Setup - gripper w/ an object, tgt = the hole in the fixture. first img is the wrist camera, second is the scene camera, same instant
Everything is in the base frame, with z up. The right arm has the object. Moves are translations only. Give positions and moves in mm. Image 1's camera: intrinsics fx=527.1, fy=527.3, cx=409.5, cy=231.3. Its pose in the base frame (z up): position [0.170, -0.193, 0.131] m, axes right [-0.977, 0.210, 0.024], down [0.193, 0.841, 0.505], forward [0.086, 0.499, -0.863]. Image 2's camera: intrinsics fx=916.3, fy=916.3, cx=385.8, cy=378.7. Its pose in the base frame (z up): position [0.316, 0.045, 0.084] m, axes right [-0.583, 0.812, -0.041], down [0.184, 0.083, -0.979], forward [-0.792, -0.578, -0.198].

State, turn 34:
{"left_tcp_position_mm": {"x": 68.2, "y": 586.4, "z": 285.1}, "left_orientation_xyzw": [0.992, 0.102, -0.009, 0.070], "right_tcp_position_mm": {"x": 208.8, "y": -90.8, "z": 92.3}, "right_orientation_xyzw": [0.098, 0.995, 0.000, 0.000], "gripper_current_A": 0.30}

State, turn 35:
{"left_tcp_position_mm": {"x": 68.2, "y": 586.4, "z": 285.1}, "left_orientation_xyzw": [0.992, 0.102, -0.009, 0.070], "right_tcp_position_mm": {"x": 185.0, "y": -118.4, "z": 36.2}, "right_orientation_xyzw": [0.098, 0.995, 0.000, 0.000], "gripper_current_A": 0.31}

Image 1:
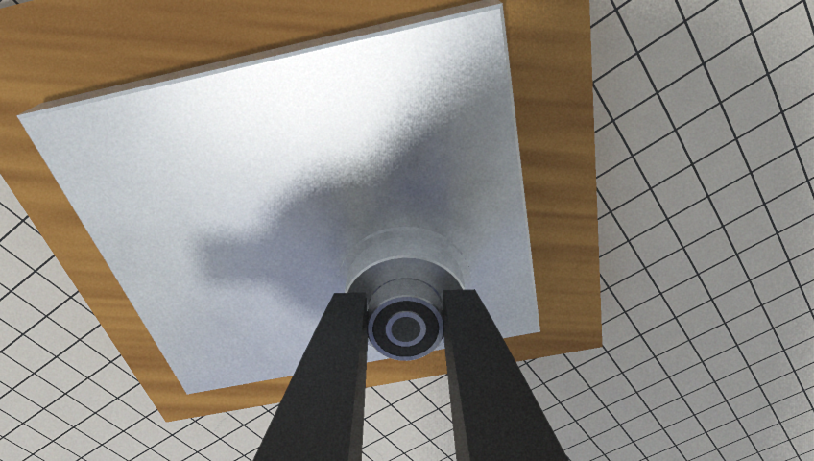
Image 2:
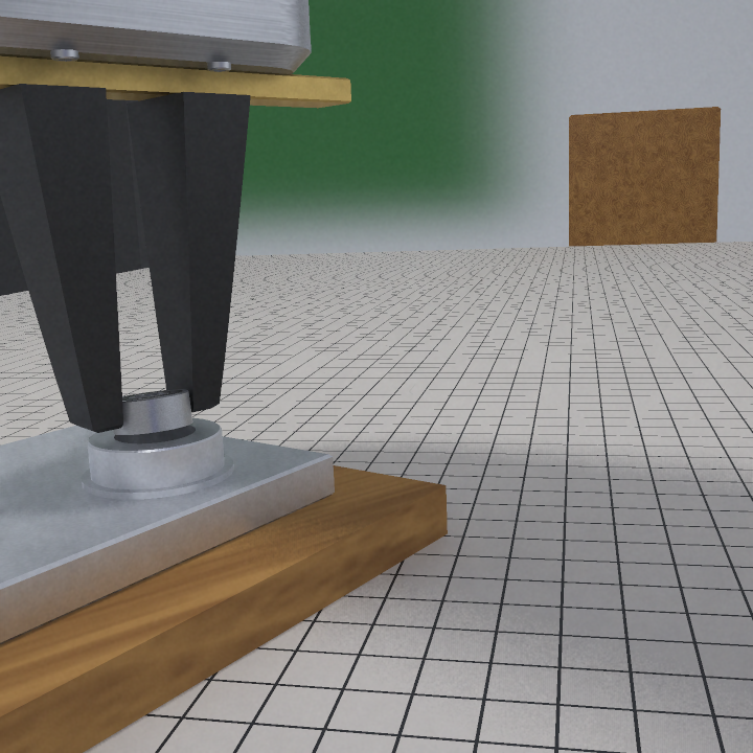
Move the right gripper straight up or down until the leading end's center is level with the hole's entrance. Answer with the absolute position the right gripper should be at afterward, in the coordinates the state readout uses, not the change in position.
{"x": 185.0, "y": -118.4, "z": 35.0}
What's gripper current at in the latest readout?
0.31 A
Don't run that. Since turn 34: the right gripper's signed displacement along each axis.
{"x": -23.8, "y": -27.6, "z": -56.1}
